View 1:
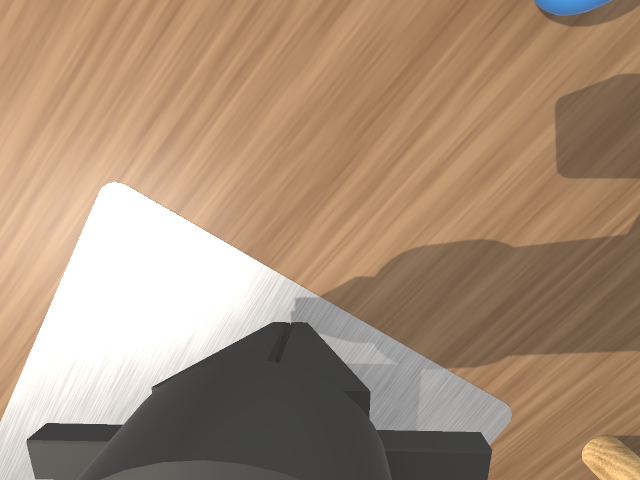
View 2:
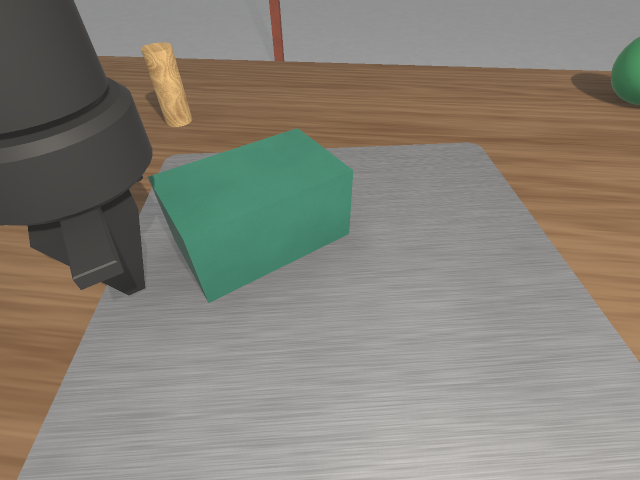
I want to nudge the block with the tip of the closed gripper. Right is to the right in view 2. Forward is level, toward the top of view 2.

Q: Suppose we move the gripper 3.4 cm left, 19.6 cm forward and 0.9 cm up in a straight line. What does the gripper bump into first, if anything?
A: The block
